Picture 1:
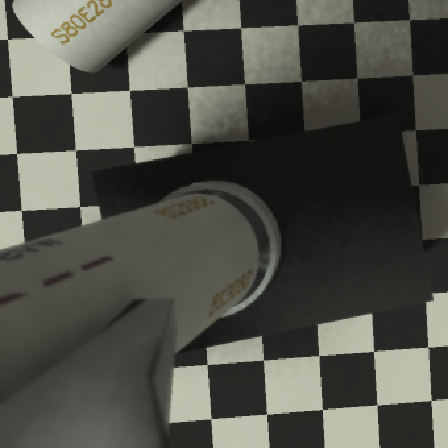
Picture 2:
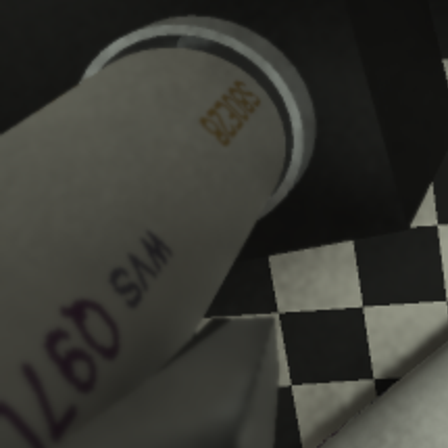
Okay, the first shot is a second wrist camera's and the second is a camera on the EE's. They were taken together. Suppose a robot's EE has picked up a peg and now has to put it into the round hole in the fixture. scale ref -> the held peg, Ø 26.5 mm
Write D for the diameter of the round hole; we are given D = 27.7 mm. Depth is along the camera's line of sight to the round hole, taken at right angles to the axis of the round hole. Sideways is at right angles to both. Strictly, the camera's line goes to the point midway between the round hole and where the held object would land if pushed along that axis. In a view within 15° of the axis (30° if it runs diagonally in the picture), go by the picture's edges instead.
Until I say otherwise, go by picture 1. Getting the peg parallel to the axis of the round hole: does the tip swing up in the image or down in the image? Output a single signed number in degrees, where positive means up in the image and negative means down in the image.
0
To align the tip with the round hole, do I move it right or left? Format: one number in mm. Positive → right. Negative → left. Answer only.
0.4
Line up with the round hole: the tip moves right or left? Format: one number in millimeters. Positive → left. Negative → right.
-0.4
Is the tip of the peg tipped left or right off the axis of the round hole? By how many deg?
right, 8°
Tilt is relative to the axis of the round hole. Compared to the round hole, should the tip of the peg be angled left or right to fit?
Left.
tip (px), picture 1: (199, 254)
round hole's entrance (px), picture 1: (207, 251)
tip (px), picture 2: (179, 144)
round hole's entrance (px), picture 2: (189, 133)
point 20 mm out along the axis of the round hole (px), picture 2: (108, 193)
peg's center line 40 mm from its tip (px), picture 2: (34, 300)
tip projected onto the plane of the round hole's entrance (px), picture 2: (192, 134)
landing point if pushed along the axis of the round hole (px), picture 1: (205, 250)
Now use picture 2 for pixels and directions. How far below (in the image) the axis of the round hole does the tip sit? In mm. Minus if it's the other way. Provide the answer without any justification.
0.4
